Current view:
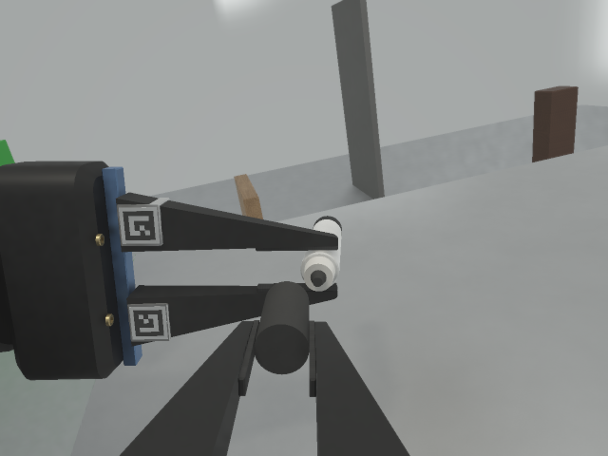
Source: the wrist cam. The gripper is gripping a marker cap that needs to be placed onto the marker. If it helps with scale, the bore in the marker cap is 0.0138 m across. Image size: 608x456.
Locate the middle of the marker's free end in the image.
(317, 282)
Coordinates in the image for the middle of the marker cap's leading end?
(287, 301)
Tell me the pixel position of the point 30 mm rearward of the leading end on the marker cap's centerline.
(282, 339)
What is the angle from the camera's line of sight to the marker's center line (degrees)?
21 deg
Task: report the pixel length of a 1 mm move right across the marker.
2.5
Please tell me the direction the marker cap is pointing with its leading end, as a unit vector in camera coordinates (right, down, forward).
[0.01, -0.24, 0.97]
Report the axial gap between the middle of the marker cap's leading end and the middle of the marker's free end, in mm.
6 mm
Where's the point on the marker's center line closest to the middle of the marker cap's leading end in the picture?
(316, 288)
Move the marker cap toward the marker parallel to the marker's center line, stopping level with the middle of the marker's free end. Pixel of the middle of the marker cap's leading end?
(289, 295)
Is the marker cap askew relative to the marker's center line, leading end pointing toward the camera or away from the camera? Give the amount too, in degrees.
Away, 1 deg
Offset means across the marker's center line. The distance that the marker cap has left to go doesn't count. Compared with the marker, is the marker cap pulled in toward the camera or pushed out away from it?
Pushed out
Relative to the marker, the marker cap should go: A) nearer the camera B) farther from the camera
A
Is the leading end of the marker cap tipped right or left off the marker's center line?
Left
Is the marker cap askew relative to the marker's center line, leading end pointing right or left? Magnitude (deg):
Left, 5 deg
